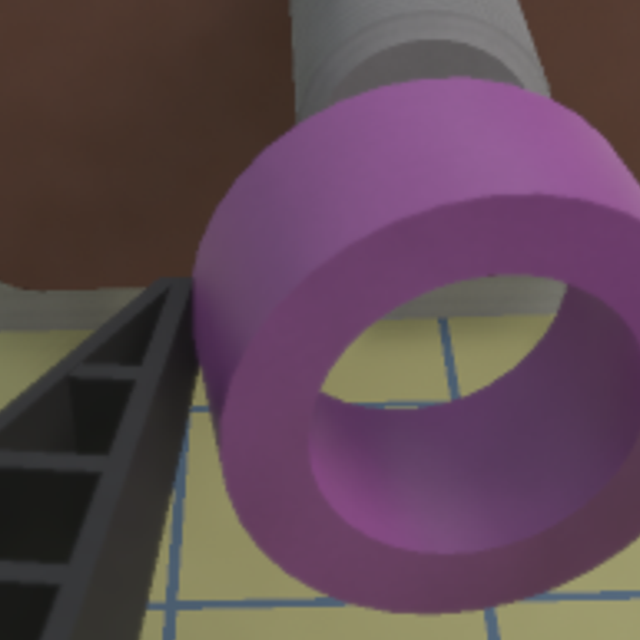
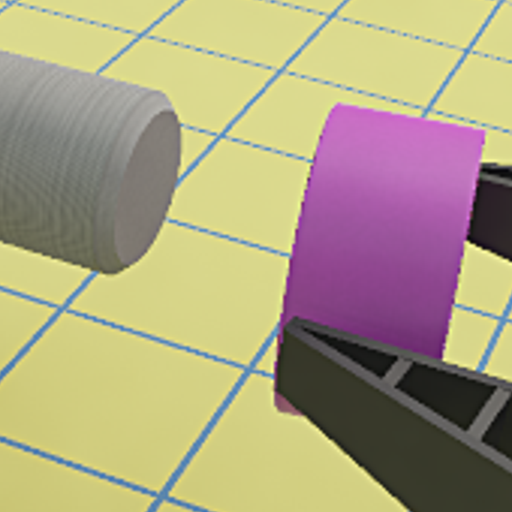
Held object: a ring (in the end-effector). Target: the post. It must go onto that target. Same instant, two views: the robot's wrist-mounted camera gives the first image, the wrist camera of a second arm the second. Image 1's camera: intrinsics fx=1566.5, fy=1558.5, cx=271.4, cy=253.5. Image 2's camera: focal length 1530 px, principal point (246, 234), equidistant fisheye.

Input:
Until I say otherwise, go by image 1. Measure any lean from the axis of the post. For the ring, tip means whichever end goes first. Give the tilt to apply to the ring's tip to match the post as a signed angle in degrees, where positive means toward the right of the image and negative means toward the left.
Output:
+8.5°

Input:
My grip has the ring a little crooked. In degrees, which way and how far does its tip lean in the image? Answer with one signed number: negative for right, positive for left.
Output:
8.5°

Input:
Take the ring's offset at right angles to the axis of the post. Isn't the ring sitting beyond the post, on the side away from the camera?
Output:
Yes

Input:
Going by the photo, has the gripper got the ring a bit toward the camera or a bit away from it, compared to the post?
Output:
A bit away from the camera, 1.2 mm.

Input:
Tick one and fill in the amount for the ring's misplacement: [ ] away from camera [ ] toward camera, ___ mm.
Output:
Away from camera, 1.2 mm

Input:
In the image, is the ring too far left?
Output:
Yes

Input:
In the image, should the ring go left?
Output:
No

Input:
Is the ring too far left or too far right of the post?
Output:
left
